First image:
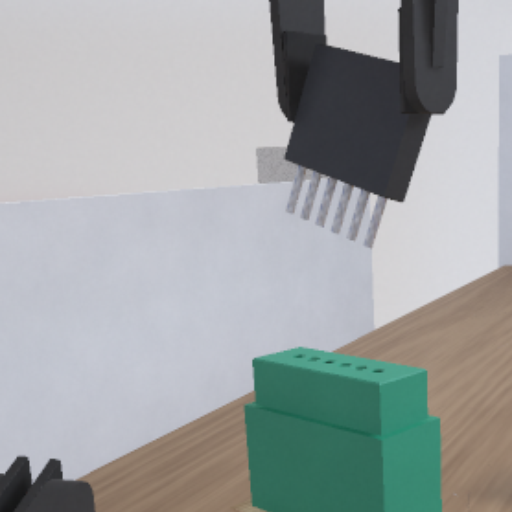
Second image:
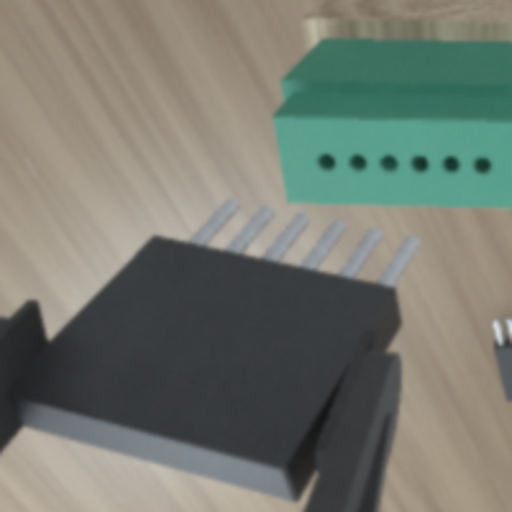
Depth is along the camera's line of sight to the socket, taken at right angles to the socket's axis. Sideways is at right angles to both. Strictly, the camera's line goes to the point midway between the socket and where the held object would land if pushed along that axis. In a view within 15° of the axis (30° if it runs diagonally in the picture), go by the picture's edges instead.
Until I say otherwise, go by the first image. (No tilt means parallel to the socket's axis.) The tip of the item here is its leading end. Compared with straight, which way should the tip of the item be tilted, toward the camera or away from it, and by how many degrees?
Toward the camera, 1.8°
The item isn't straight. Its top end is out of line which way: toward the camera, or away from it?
toward
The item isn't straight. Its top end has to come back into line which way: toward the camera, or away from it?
away
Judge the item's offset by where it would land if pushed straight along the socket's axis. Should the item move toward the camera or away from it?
away
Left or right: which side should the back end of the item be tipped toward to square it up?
Left
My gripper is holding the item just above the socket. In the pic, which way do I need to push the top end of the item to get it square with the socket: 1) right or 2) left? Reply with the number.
2
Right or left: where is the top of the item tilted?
right
